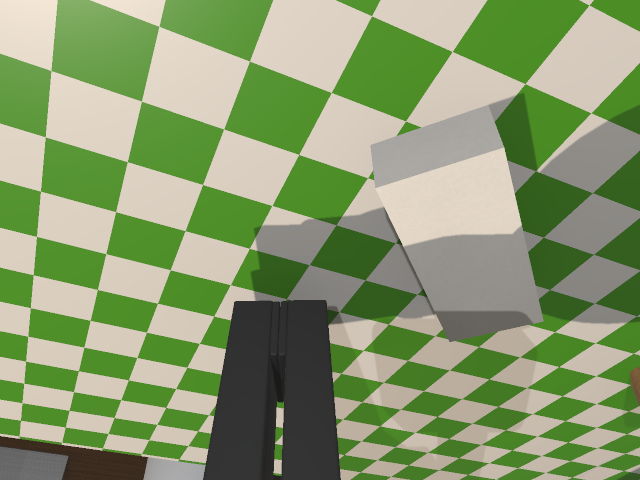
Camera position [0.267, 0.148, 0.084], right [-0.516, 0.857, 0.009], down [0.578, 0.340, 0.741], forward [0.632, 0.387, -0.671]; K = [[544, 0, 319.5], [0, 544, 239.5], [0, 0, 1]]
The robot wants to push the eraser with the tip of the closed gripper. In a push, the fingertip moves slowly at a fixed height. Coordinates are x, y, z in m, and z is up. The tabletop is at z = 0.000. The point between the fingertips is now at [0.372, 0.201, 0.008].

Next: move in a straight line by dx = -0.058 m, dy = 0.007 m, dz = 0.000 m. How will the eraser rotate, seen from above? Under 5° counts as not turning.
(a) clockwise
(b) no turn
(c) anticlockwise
a
